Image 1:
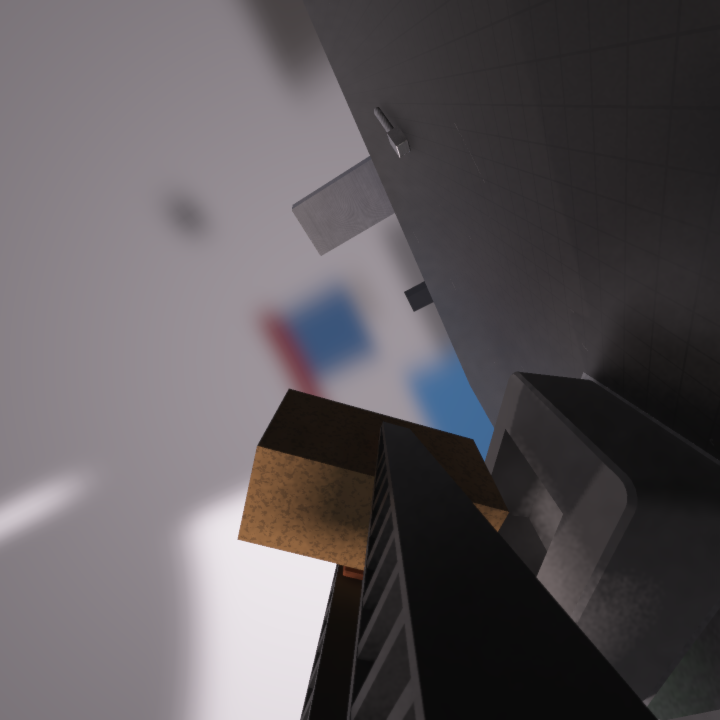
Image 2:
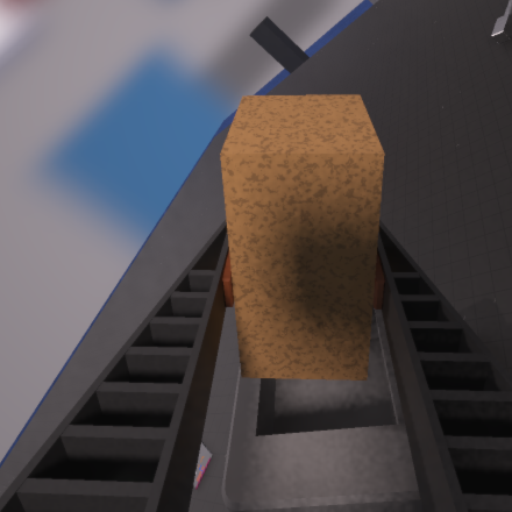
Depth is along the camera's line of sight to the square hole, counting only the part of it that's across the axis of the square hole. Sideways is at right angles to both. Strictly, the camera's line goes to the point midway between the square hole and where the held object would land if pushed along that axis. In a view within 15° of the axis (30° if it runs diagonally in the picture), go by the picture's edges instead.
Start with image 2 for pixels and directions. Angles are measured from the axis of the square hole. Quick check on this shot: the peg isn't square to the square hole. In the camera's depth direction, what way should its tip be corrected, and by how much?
Toward the camera, 3°
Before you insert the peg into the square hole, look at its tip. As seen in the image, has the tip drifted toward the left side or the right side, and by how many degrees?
The left side, 10 degrees
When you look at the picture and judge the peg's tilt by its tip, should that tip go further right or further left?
The tip should go further right.
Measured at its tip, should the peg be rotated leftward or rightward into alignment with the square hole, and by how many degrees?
Rightward, 10°
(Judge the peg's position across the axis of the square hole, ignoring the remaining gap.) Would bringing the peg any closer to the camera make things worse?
No
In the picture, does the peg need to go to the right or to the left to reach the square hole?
It needs to go to the right.
